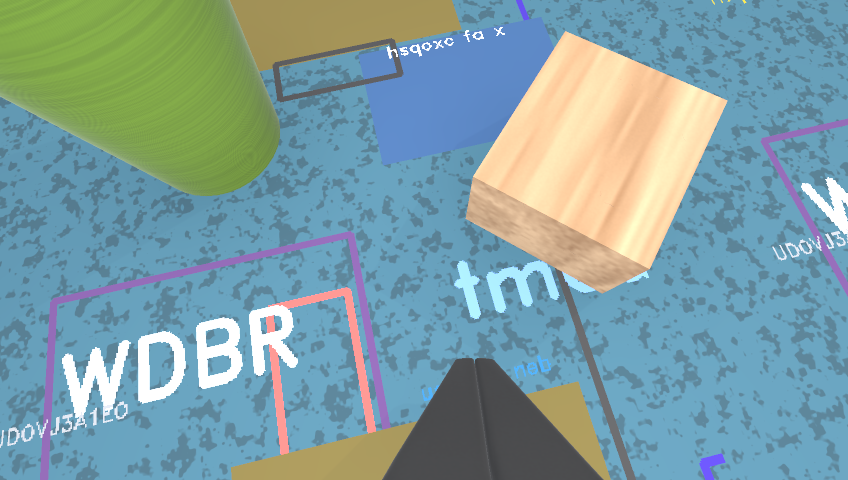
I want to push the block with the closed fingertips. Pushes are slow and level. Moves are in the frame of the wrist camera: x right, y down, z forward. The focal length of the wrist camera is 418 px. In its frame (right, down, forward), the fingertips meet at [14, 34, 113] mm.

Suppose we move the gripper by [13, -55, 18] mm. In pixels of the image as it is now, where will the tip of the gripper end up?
[508, 170]

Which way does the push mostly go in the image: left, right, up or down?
up

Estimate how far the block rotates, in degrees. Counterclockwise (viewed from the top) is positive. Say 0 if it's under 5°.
-19

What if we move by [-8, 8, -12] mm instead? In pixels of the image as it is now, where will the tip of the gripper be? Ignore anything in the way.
[448, 409]
